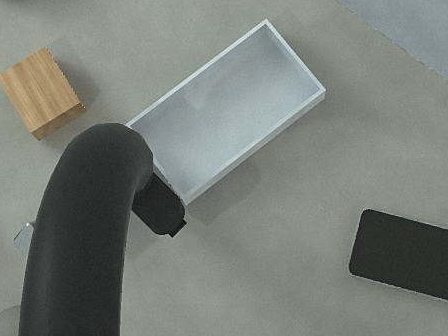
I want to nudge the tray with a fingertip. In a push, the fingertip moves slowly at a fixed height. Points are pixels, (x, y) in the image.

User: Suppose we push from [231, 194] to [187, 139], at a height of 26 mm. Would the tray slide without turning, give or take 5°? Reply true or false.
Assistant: false
